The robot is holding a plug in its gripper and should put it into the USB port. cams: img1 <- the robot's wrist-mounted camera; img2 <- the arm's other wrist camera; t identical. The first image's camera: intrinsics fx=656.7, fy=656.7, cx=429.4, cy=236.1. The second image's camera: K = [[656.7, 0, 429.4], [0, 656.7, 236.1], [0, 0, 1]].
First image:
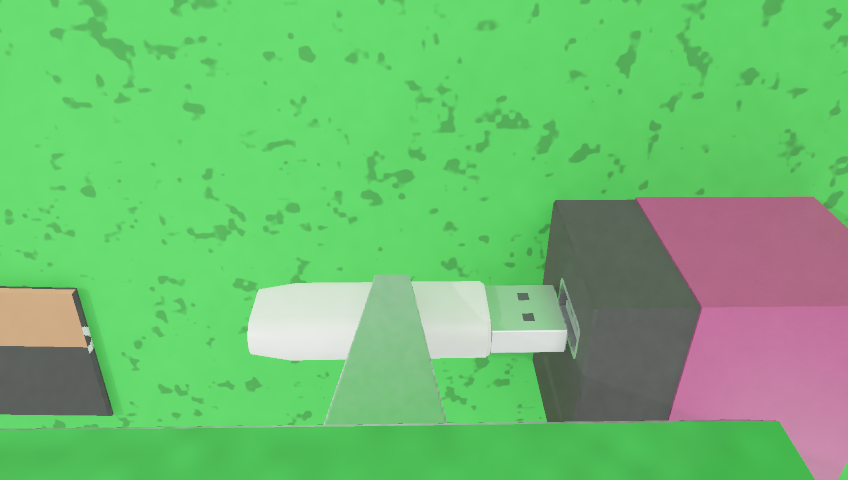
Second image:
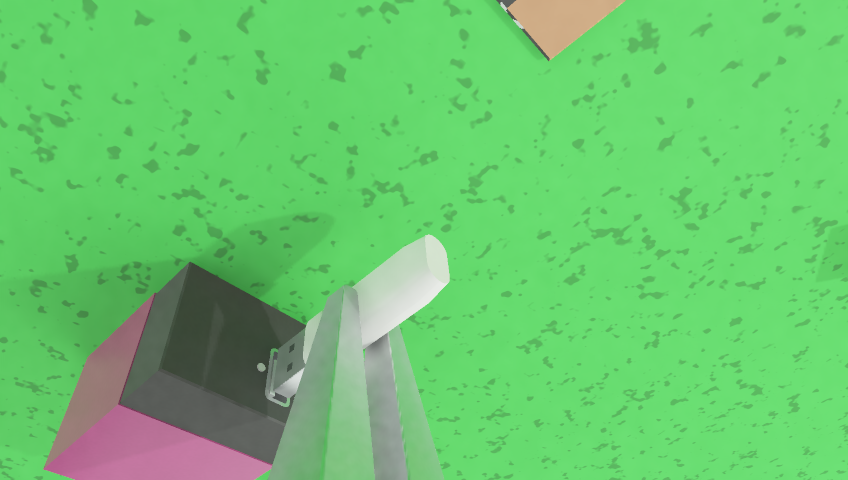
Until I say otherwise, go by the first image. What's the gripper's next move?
It's lined up and straight, so slide it straight in.

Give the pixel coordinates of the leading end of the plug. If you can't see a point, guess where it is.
(559, 317)

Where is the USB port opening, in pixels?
(568, 317)

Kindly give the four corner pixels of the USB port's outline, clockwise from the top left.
(562, 281), (578, 330), (574, 355), (558, 305)

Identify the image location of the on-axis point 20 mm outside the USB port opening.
(445, 318)

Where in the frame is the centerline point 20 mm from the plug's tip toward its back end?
(436, 318)

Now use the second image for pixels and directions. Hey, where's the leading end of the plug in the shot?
(283, 373)

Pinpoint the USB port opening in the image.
(279, 377)

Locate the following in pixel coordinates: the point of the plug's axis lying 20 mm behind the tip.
(340, 330)

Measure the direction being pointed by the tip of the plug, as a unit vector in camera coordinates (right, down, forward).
[-0.72, 0.55, 0.43]

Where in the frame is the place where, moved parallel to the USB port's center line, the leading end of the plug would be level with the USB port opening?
(279, 376)

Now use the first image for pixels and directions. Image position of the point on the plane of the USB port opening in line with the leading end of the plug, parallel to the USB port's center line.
(567, 317)
